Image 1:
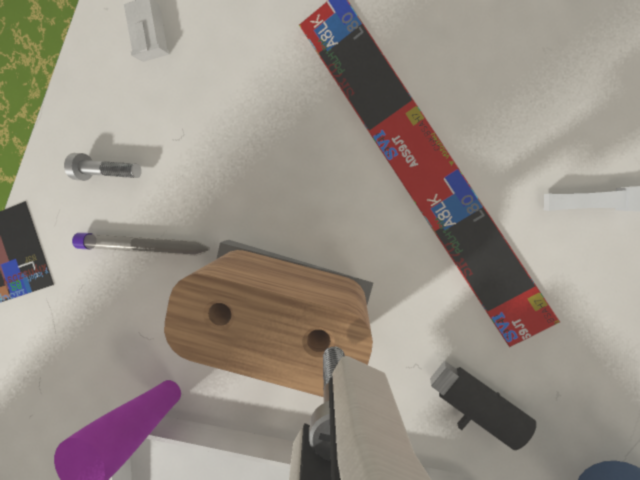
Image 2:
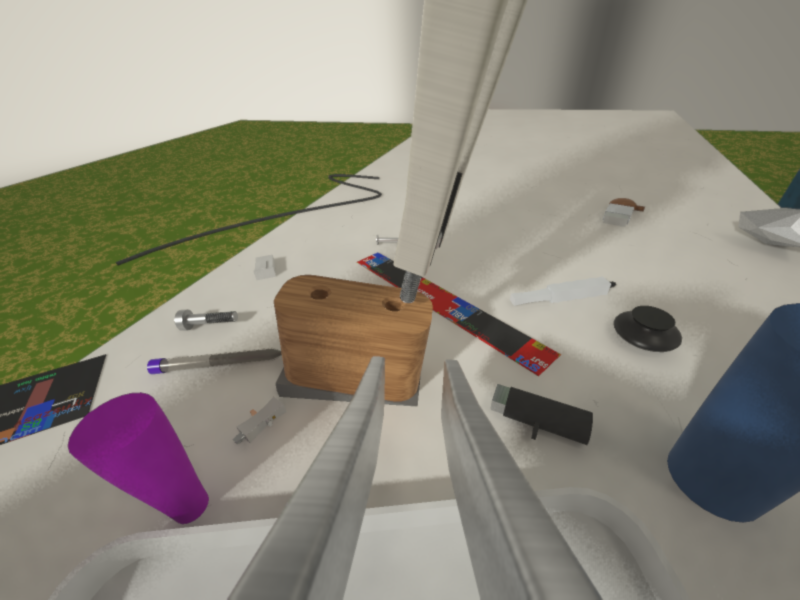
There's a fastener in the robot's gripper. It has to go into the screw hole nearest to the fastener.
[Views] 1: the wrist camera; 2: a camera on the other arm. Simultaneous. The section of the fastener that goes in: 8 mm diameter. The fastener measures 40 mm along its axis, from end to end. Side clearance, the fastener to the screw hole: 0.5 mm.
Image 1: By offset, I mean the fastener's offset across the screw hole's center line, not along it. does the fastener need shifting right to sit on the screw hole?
no
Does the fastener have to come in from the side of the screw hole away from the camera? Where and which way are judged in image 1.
Yes
